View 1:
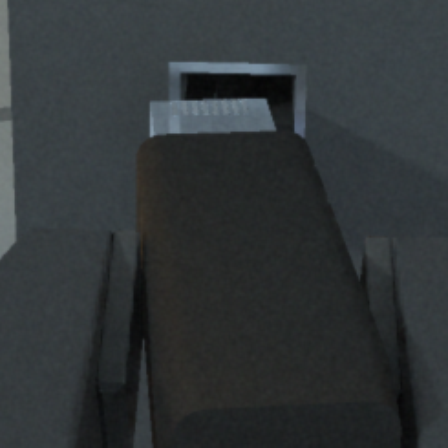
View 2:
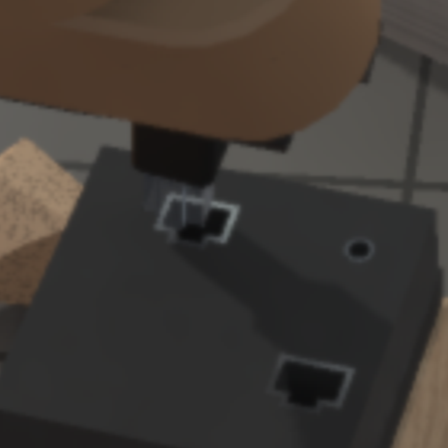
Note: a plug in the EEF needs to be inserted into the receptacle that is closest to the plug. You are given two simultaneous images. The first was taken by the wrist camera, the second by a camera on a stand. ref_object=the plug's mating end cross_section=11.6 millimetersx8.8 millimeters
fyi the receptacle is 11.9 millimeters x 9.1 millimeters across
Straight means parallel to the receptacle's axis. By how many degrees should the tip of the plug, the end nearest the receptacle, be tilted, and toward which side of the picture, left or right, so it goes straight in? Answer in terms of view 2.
7° to the right
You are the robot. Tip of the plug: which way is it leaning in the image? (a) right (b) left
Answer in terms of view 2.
b
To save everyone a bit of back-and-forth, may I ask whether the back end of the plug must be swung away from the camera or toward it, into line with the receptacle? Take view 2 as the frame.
Away
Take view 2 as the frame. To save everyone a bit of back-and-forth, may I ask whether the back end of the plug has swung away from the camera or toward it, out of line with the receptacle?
Toward
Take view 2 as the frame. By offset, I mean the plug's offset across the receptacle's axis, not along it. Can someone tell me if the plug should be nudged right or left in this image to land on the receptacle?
It should be nudged right.
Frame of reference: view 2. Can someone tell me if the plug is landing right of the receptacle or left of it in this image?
It's landing left of it.
